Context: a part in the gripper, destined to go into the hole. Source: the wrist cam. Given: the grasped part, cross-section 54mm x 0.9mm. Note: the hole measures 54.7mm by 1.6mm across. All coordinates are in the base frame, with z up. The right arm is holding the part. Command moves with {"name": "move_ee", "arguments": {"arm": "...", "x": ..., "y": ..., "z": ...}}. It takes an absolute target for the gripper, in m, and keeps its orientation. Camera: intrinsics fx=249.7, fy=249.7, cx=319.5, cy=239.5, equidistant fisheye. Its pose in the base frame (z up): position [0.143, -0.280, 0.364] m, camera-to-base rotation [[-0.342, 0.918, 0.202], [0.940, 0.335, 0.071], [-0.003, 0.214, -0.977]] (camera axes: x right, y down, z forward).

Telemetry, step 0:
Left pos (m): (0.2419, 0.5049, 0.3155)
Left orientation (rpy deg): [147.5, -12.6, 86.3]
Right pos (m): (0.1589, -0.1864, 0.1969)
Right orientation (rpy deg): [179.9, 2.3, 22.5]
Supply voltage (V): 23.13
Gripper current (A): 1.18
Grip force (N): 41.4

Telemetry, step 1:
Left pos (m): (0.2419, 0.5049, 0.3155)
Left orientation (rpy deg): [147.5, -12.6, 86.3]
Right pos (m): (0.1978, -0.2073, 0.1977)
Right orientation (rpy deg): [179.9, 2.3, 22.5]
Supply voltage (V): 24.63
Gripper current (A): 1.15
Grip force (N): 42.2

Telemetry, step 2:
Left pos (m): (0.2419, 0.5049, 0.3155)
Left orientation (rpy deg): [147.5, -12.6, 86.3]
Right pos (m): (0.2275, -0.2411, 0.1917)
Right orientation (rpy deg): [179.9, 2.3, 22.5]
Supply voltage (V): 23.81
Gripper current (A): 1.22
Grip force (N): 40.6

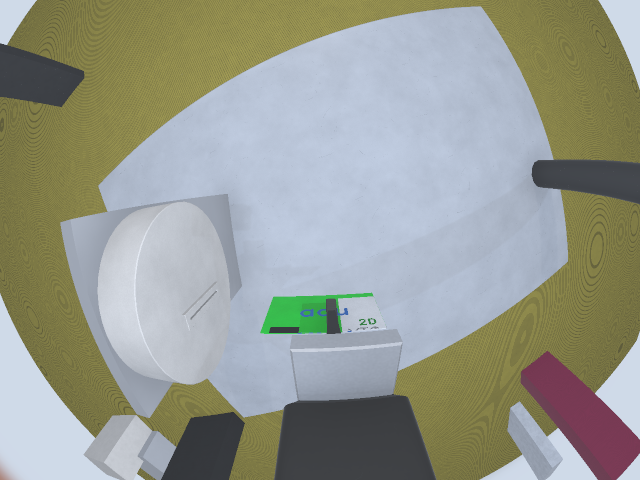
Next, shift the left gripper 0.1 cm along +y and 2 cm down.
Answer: {"name": "move_ee", "arguments": {"arm": "left", "x": 0.2419, "y": 0.5059, "z": 0.2955}}
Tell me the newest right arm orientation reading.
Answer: [179.9, 2.3, 22.5]
